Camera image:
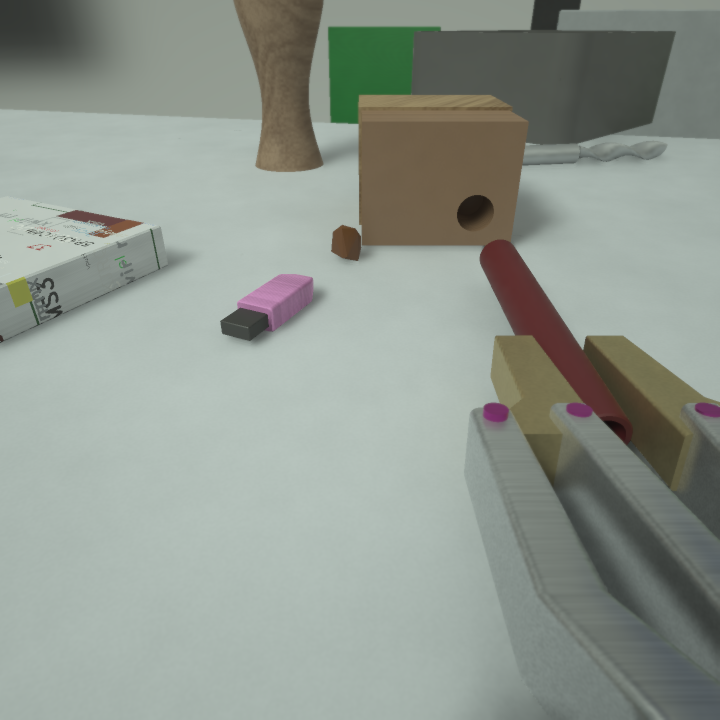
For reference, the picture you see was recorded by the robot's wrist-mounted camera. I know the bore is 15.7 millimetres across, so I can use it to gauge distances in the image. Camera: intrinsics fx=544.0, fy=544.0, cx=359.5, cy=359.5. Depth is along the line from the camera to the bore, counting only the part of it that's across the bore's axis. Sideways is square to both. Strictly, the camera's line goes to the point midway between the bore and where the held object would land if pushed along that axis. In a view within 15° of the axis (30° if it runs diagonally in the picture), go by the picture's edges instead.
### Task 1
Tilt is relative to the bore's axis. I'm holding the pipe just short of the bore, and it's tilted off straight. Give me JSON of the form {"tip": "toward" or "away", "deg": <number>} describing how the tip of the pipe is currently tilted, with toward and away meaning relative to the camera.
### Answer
{"tip": "toward", "deg": 2}
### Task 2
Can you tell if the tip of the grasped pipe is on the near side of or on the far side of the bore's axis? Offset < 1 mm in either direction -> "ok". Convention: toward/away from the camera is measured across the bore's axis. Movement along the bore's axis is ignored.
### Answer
Far side
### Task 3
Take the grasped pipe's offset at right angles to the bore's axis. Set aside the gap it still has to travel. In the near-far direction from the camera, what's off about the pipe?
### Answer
It's too far from the camera.
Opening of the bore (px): [475, 213]
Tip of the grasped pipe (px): [497, 257]
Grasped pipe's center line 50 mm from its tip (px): [537, 326]
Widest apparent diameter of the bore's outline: 39 px
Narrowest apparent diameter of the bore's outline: 34 px
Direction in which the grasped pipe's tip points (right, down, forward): [-0.02, -0.55, 0.83]
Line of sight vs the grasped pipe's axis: 27 degrees
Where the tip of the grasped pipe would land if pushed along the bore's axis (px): [476, 221]
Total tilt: 2 degrees
